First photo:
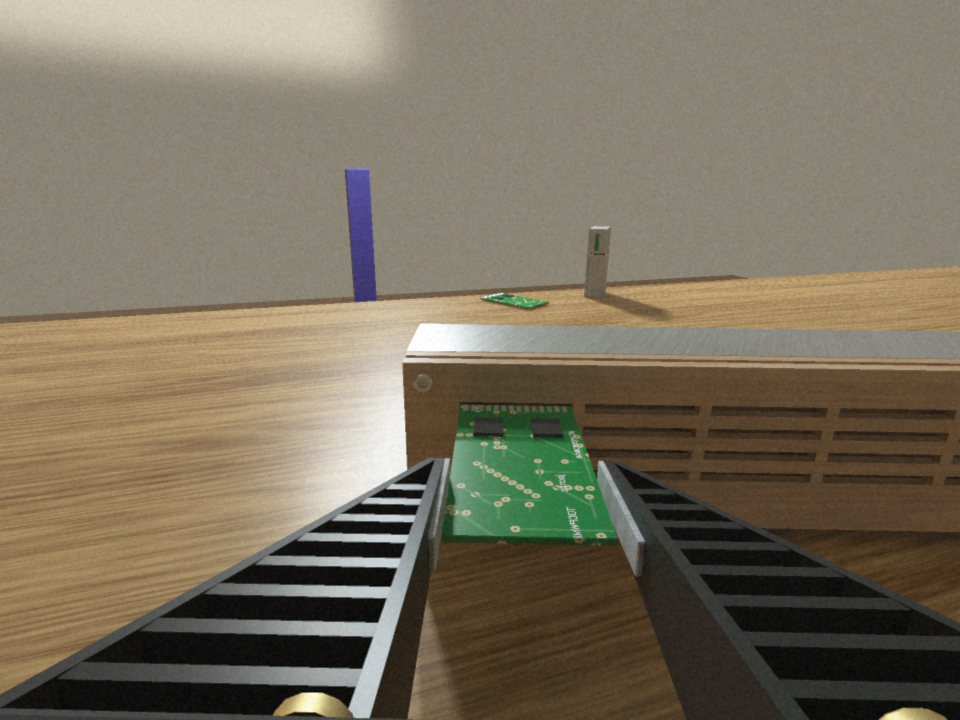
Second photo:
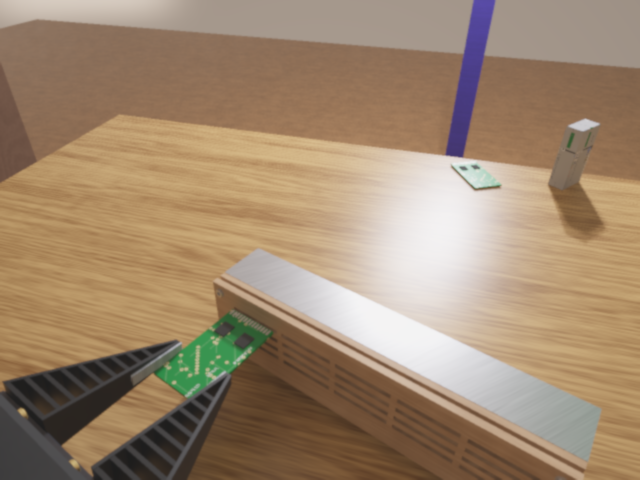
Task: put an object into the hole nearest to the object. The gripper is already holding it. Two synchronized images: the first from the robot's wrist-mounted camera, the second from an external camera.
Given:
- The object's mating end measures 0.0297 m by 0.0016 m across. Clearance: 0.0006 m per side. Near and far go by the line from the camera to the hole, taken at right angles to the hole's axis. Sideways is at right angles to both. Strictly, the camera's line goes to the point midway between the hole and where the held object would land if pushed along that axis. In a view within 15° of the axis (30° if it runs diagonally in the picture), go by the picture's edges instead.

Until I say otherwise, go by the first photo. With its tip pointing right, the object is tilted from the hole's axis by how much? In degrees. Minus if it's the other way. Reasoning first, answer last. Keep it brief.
Tip at [515, 407]
50 mm back along its center line: [527, 524]
If it were straight, that would be at [527, 524]
The difference has a component of 0.1 px right
At about 5.64 px/mm, that's 0.1 / 5.64 = 0.0 mm
Its back end leans asin(0.0 / 50) = 0° that way
=> 0

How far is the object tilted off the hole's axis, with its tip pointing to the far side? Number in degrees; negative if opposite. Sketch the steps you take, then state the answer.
If it were straight, the object would be seen about 24° from end-on
It's seen about 24° from end-on
Its back end leans 24 - 24 = 0°
=> 0

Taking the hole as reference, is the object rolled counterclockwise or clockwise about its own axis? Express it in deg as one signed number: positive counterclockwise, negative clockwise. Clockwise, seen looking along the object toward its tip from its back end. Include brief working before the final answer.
Across its tip, its midline runs from [460, 407] to [570, 408]
Matched to the hole, that would run from [460, 407] to [570, 408]
So it's rolled about 0°
=> 0
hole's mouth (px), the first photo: [516, 407]
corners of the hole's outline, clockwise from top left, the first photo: [459, 401], [573, 403], [572, 413], [459, 411]
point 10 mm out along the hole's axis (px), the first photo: [517, 423]
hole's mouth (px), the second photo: [255, 320]
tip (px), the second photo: [252, 320]
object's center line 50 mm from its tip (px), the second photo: [181, 382]
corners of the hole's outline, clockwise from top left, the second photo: [234, 306], [276, 330], [277, 334], [234, 310]
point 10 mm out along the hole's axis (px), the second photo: [242, 331]
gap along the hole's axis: 1.5 mm
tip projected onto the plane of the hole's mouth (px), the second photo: [254, 319]
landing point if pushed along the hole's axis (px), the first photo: [515, 405]
